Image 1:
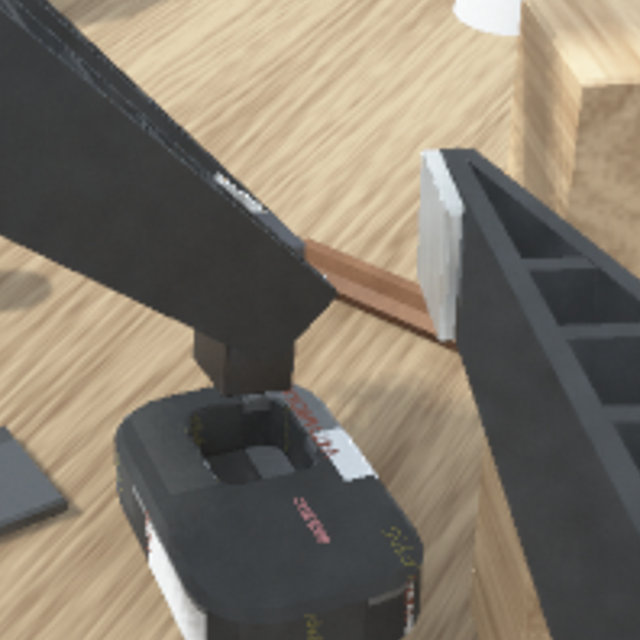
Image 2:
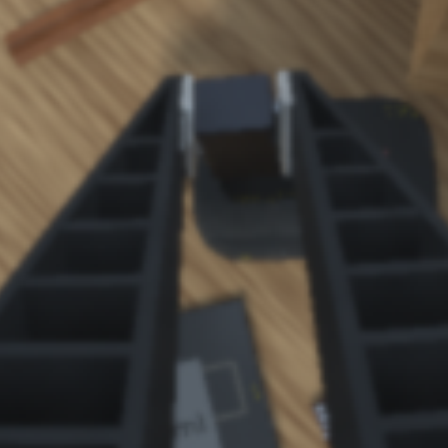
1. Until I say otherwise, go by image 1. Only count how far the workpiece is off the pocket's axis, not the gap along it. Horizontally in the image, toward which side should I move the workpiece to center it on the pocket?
The right.
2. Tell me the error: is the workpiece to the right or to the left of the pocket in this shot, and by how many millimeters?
To the left, 1.3 millimeters
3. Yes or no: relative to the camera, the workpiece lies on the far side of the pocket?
Yes
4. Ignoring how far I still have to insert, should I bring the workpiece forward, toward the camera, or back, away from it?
I should bring it forward.
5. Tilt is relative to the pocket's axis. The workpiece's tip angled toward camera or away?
toward
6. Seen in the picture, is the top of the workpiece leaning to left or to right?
right
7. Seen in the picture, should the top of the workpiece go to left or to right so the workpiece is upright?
left
